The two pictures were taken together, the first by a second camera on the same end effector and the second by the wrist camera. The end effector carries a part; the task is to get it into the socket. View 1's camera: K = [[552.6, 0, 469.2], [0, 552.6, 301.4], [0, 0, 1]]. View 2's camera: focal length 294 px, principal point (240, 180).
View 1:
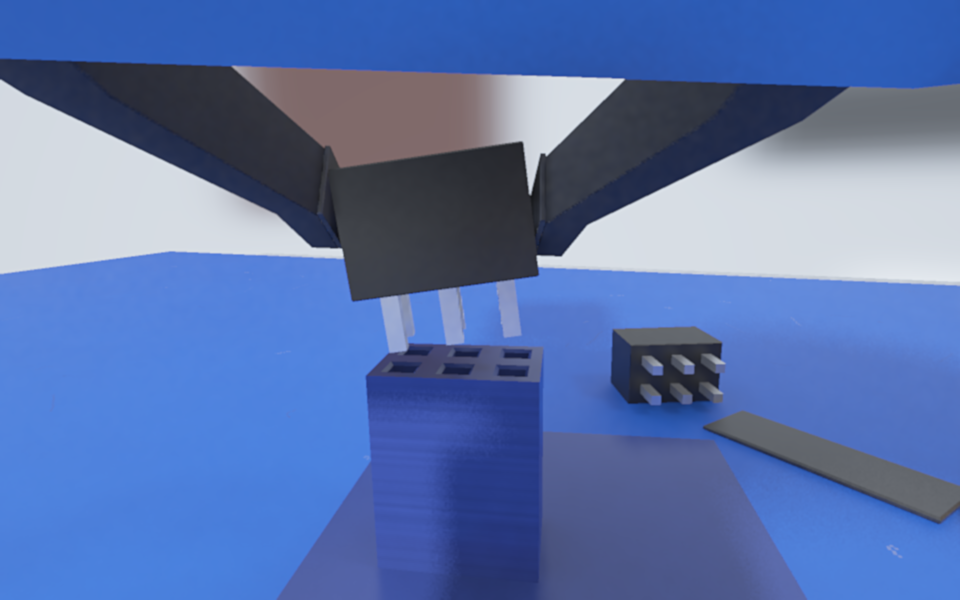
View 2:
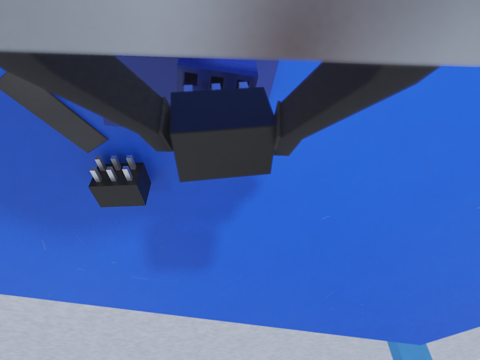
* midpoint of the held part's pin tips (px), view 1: (456, 334)
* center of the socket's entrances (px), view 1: (460, 360)
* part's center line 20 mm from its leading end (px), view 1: (443, 245)
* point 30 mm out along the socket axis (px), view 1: (457, 227)
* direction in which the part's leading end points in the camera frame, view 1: [0.14, 0.97, 0.19]
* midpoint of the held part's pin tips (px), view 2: (216, 99)
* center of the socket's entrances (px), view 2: (215, 95)
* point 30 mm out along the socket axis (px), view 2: (213, 134)
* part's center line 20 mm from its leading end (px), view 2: (220, 126)
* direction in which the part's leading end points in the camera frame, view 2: [-0.14, -0.74, 0.66]
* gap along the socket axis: 6.5 mm
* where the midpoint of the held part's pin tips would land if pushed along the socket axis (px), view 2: (216, 91)
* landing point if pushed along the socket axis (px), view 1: (457, 362)

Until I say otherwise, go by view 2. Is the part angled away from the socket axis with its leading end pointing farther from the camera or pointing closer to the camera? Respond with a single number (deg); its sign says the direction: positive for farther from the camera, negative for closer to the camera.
-1

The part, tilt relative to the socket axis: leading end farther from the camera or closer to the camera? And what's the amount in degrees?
1 degree closer

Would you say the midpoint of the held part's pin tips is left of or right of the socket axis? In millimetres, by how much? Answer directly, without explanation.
0.5 mm right

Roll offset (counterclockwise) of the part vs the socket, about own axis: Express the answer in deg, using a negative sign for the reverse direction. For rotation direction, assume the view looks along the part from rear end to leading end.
+8

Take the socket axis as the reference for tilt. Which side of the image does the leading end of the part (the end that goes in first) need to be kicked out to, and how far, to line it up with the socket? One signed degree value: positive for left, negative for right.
-7°

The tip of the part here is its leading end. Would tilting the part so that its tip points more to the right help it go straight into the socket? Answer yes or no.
yes

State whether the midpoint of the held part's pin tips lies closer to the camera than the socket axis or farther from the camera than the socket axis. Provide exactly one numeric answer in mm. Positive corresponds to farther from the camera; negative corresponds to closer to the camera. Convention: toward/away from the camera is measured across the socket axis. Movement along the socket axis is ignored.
-2.0

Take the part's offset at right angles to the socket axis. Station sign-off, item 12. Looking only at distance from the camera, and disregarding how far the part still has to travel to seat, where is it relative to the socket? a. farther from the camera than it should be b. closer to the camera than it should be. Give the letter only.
b

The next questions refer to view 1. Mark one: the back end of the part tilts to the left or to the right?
left
